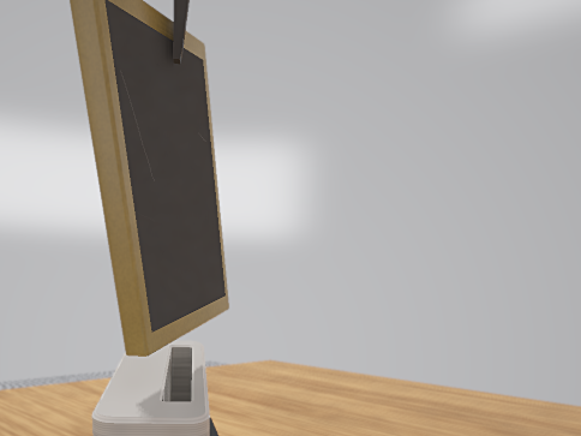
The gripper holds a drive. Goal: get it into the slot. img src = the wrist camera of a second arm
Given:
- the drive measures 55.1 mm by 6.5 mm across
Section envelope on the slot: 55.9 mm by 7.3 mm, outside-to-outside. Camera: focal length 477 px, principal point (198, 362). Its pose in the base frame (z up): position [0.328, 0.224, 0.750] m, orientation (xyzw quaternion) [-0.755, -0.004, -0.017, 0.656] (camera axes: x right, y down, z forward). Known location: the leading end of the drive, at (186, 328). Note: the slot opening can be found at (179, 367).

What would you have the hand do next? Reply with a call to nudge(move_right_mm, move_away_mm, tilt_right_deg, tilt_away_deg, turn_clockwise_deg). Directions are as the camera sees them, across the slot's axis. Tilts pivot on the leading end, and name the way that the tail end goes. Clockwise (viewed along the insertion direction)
nudge(-1.7, 3.6, 8, 0, -25)

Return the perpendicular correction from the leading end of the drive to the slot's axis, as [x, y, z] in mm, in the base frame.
[-1.8, 3.6, 0.5]

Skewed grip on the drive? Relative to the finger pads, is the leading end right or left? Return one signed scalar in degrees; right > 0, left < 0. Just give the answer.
8

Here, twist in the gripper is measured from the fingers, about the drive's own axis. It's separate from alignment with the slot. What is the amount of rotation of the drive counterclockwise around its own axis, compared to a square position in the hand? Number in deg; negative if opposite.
-25

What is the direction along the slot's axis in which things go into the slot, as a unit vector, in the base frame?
[0.01, 0.14, -0.99]

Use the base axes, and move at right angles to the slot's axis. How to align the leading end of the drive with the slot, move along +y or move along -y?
+y

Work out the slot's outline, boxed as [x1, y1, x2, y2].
[161, 345, 192, 401]

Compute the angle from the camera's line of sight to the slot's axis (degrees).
73 degrees

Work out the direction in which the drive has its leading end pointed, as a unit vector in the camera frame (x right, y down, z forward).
[0.11, 0.95, 0.28]

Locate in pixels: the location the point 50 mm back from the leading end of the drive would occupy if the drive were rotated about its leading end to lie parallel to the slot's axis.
(189, 137)

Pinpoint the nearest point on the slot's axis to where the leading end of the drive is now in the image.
(180, 326)

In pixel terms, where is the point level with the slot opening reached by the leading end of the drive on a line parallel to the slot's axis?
(185, 371)
